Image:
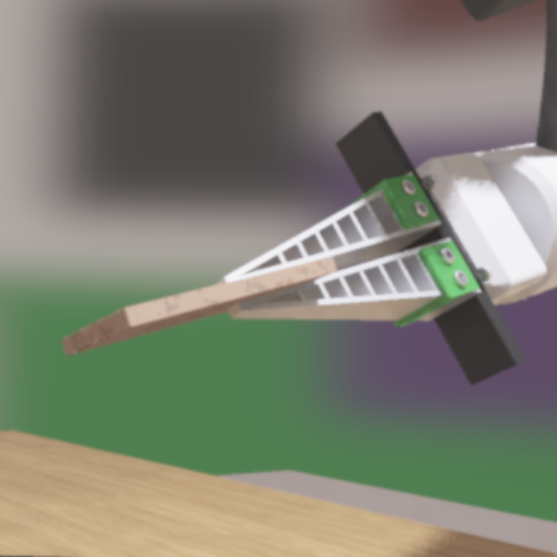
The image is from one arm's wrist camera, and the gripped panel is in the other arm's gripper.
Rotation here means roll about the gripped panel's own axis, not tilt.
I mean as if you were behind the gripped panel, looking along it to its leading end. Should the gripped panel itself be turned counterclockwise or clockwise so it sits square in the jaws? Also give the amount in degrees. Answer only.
clockwise, 9°
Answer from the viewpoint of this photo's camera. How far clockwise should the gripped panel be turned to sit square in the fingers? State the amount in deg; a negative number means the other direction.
-9
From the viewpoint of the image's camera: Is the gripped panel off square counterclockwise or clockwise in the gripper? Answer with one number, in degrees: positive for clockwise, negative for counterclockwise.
+9
